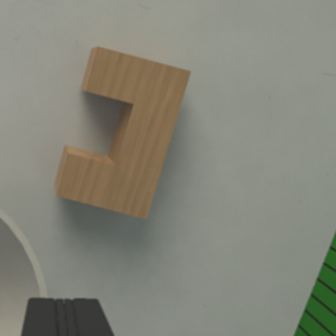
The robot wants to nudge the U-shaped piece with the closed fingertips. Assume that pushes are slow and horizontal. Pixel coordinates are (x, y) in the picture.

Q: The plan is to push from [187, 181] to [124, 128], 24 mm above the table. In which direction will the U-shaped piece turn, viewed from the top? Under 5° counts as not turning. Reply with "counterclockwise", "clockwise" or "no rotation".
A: no rotation
